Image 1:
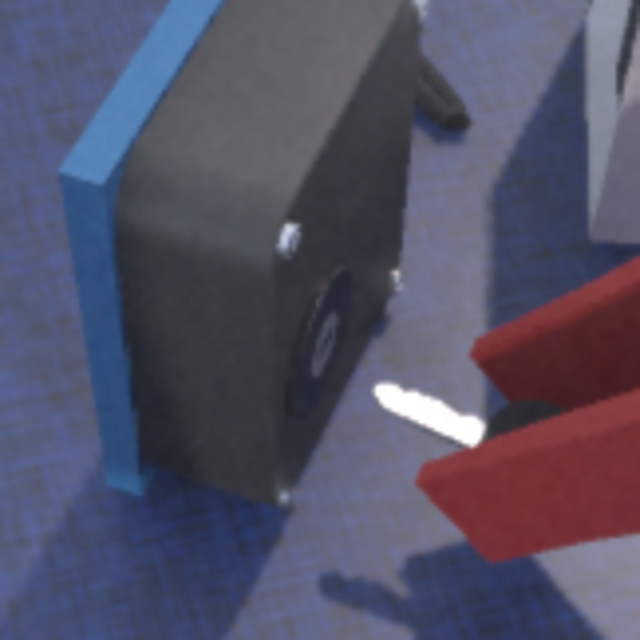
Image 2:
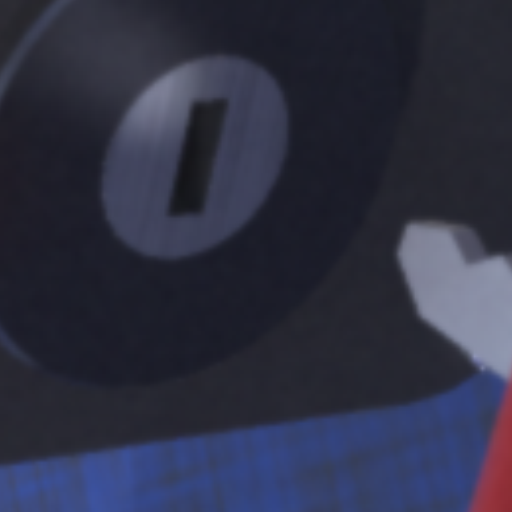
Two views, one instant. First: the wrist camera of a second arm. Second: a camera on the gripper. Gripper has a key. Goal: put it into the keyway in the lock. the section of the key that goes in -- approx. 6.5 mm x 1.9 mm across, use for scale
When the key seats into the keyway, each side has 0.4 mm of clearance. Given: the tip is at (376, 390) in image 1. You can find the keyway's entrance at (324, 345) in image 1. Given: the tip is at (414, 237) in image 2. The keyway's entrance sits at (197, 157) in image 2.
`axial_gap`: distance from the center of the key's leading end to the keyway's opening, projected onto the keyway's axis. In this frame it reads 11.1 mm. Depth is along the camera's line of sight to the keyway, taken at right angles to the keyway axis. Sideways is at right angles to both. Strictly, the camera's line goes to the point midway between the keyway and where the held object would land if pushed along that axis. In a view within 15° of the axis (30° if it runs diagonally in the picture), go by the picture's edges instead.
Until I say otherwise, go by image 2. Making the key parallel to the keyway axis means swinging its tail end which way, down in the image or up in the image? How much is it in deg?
2 degrees up
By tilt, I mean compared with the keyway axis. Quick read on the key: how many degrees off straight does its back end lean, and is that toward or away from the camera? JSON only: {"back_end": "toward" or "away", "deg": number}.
{"back_end": "away", "deg": 6}
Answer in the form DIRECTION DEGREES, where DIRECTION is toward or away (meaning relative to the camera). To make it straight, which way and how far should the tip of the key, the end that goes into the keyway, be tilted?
away 6
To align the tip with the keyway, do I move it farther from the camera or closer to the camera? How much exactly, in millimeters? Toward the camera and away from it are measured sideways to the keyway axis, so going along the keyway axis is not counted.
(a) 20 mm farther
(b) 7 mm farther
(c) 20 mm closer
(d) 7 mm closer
d
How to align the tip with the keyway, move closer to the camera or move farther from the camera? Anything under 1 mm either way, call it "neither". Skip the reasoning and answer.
closer
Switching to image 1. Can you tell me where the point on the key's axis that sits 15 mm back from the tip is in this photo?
(447, 422)
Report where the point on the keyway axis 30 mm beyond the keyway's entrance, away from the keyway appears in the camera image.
(474, 392)
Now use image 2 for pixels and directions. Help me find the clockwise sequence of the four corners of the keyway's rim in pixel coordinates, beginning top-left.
(191, 100), (229, 98), (203, 213), (165, 216)
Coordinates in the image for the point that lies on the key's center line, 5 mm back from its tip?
(473, 280)
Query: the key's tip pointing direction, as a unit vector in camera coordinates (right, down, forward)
[-0.71, -0.43, 0.56]
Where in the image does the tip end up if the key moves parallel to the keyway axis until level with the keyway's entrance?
(298, 159)
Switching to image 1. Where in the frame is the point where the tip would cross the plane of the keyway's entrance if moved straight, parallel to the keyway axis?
(322, 373)
